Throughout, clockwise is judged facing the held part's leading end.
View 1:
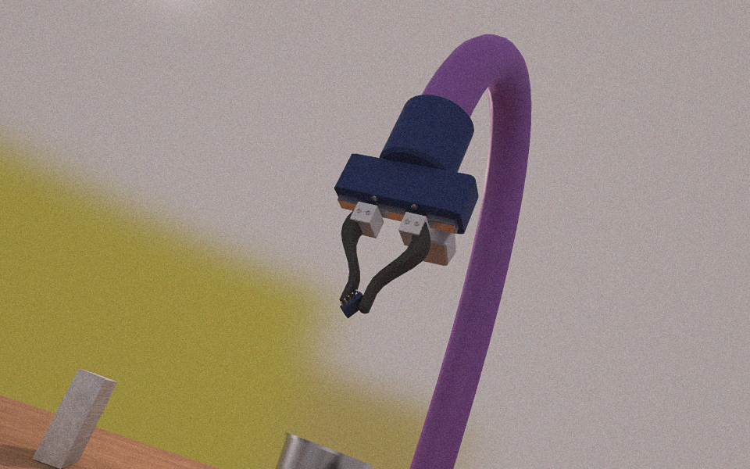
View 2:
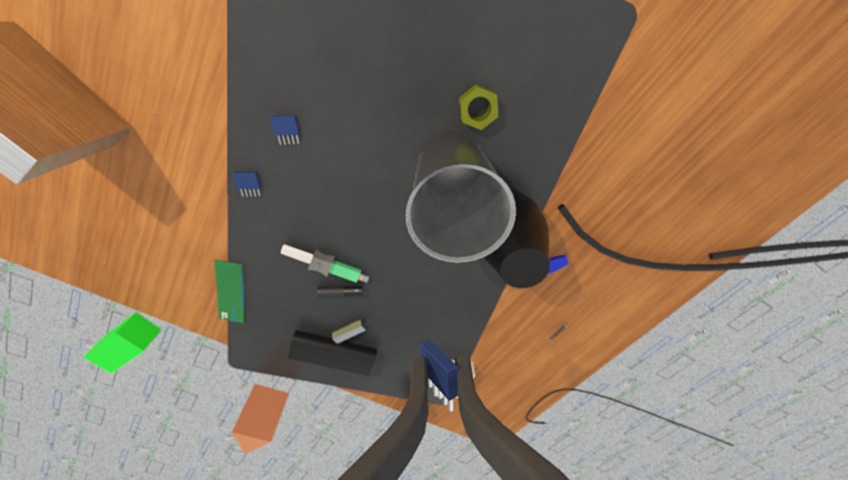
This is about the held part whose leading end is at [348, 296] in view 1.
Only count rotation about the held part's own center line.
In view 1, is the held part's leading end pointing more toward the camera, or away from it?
toward
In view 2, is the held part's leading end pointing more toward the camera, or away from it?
away
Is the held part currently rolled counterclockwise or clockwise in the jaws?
clockwise
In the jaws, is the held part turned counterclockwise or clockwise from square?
clockwise
